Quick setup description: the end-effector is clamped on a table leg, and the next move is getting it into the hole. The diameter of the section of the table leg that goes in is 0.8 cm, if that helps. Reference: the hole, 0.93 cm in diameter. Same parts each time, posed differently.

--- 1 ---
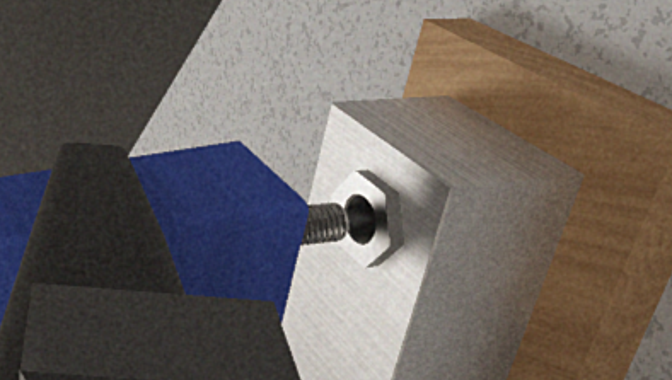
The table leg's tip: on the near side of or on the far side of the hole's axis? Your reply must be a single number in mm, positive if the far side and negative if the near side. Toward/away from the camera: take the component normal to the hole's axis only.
0.0
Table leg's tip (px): [337, 221]

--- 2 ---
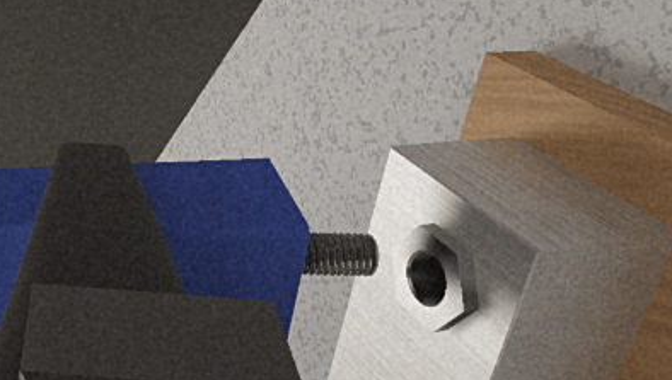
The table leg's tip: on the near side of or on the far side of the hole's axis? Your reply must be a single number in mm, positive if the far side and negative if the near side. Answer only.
3.7
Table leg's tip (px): [370, 255]

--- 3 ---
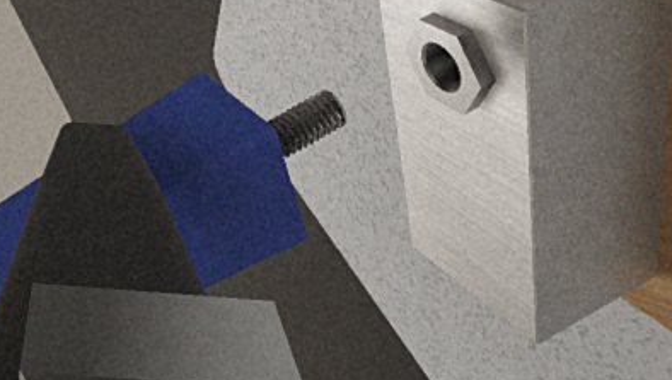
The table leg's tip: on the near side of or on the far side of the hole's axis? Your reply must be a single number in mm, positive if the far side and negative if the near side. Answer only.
5.3
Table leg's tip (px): [334, 106]

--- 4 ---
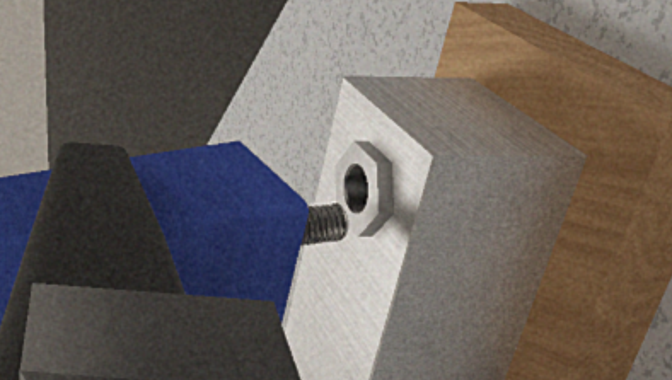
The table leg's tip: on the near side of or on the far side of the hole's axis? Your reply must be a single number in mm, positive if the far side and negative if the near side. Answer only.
-2.9
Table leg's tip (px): [337, 221]

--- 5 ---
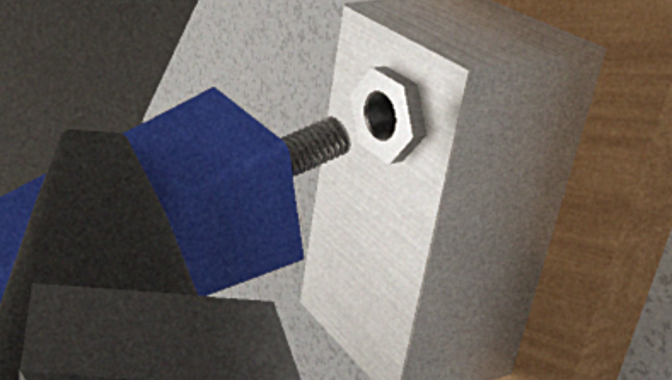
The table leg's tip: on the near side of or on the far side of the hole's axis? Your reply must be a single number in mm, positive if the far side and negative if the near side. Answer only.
-3.9
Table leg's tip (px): [339, 134]

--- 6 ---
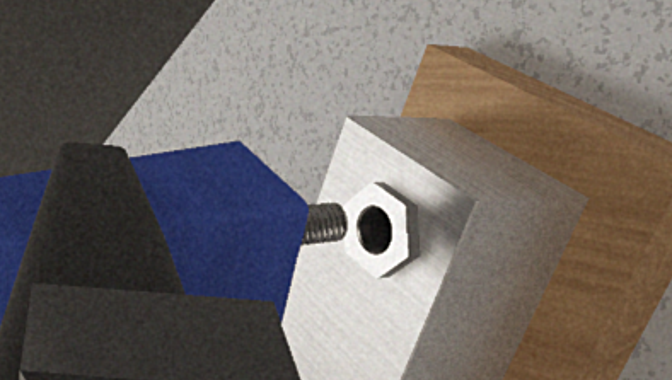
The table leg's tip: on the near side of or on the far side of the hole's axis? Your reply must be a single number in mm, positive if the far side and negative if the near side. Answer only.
-0.9
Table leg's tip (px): [337, 221]

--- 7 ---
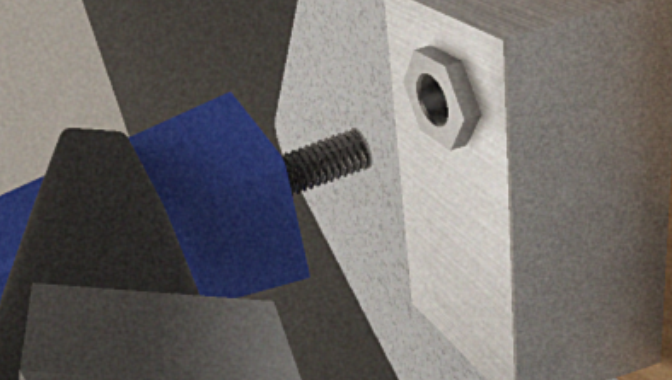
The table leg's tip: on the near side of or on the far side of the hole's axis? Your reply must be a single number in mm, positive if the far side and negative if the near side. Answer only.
-1.6
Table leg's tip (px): [362, 147]

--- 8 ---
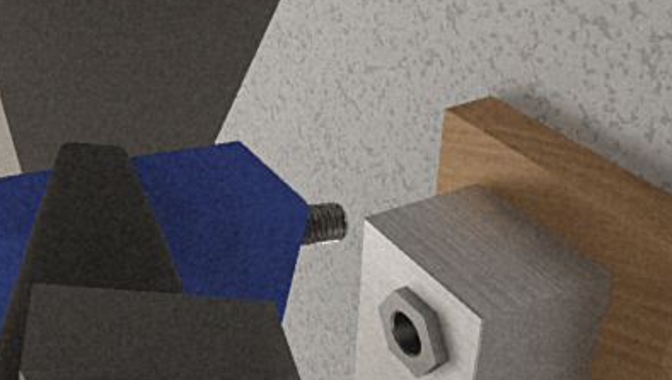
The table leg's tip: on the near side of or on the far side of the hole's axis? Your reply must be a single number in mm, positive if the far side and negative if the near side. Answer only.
-19.3
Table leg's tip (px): [337, 221]
